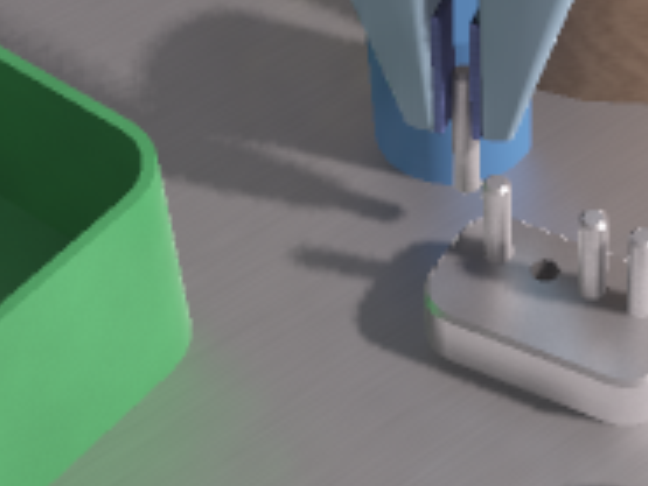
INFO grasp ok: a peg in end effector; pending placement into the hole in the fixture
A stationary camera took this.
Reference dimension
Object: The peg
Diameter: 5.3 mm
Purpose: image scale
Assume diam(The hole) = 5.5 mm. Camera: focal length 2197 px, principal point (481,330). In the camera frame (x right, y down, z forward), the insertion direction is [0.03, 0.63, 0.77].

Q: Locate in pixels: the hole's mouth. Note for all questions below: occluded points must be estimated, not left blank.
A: (545,270)
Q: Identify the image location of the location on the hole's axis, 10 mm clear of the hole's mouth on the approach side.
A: (544,235)
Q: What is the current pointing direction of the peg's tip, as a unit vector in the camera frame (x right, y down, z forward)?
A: [0.01, 0.73, 0.69]
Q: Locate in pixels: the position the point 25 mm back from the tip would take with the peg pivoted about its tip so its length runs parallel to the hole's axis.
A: (463,95)
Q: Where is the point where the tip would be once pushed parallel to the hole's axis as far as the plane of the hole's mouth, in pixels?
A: (467,188)
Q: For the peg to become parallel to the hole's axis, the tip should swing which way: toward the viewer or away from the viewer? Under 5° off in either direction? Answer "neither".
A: away
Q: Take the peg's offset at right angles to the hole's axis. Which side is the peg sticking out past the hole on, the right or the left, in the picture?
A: left
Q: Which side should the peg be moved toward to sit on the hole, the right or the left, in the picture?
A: right
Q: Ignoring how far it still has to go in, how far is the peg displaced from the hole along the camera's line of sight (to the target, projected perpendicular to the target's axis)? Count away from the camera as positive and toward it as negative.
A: +21.7 mm
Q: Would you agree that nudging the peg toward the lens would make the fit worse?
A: No
